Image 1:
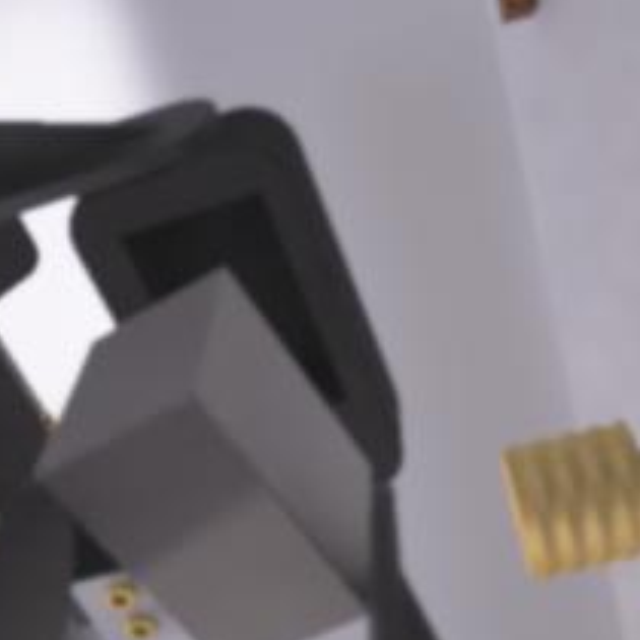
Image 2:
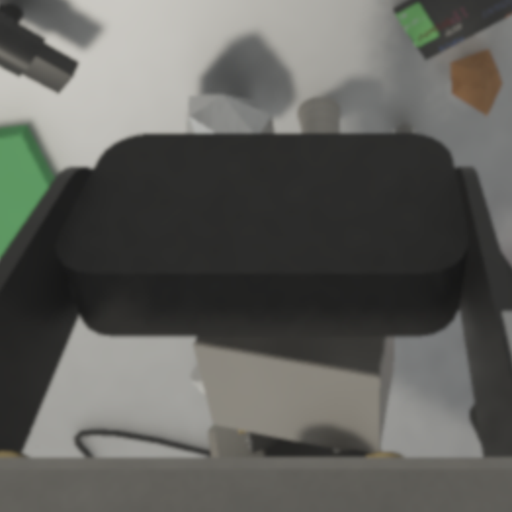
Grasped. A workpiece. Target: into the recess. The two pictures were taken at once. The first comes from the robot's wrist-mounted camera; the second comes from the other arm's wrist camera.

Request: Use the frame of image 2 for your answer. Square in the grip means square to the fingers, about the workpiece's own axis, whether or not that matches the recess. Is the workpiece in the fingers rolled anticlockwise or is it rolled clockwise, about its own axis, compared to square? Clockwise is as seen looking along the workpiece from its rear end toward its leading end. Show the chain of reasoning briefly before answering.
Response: Across its leading end, its midline runs from (212, 299) to (388, 328)
Square in the fingers, that would run from (207, 341) to (383, 287)
So it's rolled about 32° anticlockwise
Answer: Anticlockwise
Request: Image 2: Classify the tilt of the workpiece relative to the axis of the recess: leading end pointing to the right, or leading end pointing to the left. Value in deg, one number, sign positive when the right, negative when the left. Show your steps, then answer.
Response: Leading end at (298, 313)
20 mm back along its center line: (304, 372)
If it were straight, that would be at (303, 372)
The difference has a component of 1.3 px to the right
At about 4.68 px/mm, that's 1.3 / 4.68 = 0.3 mm
Its rear end leans asin(0.3 / 20) = 1° that way, so its leading end points to the left
Answer: -1
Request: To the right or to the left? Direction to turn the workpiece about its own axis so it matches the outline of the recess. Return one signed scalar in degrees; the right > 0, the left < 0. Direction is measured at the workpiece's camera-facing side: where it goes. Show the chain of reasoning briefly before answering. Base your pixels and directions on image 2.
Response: Across its leading end, its midline runs from (212, 299) to (388, 328)
Matched to the recess, that would run from (207, 314) to (389, 312)
So it's rolled about 12° to the left
Answer: 12
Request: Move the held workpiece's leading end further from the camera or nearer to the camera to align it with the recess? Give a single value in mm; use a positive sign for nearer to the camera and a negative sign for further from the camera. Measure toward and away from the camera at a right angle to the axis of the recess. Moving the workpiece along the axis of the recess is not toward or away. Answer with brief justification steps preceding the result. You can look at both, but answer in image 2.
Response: Image 2: leading end at (298, 313), recess at (310, 254)
Image 1: leading end at (237, 404), recess at (239, 322)
Let g be the gap along the axis, d the offset away from image 2's camera, and s the offset to the right in image 2
s ≈ -2.9 mm
In image 2 it looks 11.2 mm out along the axis: 0.67 g - 0.74 d - 0.01 s = 11.2
In image 1 it looks 1.7 mm across the axis (right is positive): 0.91 d - 0.42 s = 1.7
Solving: g = 17.3 mm, d = 0.5 mm
Answer: 0.5
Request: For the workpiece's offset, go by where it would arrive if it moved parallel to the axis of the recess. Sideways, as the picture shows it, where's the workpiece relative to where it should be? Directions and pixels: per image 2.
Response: Too far left
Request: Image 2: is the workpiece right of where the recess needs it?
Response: no
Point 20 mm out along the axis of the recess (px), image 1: (225, 399)
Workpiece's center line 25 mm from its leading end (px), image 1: (215, 527)
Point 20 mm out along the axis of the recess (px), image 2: (314, 323)
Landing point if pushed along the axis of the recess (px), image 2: (294, 253)
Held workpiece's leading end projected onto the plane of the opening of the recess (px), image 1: (248, 338)
